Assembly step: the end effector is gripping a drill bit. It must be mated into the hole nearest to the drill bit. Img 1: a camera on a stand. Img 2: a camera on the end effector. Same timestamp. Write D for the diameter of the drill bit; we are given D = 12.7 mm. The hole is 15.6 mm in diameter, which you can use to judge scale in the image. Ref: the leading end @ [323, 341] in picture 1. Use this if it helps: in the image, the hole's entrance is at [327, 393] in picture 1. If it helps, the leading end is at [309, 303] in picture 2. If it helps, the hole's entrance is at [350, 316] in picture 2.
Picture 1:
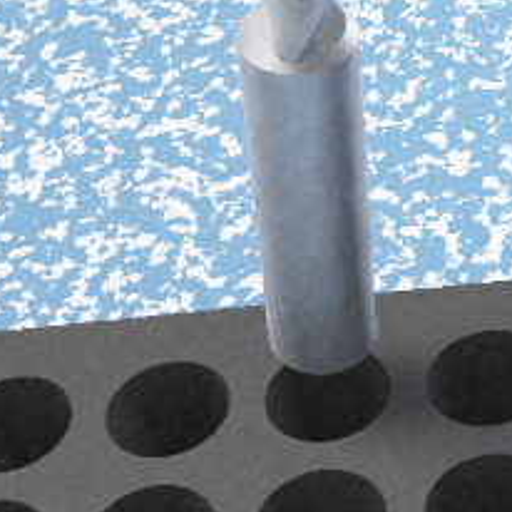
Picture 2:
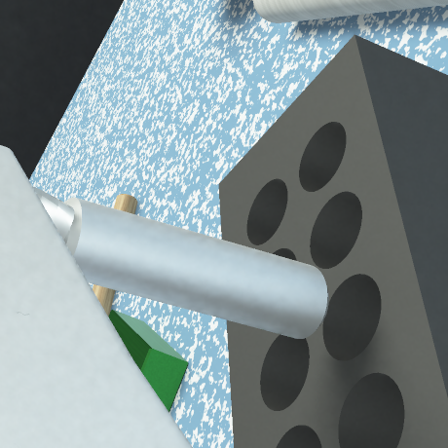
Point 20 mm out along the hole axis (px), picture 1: [294, 277]
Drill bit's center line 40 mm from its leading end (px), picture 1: [301, 79]
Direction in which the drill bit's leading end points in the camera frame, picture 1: [-0.01, 0.67, 0.75]
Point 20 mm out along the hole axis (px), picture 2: [248, 275]
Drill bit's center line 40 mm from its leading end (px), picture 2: [98, 244]
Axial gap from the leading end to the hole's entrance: 8.6 mm
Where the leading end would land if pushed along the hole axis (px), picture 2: [353, 320]
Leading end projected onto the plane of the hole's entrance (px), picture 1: [336, 389]
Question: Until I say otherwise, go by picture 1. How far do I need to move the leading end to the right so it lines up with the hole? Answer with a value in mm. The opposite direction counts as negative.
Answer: -1.2
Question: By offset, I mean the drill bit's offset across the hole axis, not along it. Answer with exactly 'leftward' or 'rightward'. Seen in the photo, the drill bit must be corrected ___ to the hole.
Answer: leftward
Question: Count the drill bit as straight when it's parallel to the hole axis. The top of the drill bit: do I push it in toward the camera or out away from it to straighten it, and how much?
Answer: Out away from the camera, 2 degrees
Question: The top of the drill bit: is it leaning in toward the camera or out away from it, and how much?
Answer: In toward the camera, 2 degrees
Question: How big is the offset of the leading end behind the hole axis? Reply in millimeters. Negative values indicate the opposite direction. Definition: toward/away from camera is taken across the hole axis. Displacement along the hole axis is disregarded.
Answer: +0.1
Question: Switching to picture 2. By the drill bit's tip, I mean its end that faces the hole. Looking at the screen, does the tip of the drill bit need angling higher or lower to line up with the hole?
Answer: Lower
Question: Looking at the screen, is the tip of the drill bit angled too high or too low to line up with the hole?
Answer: Too high
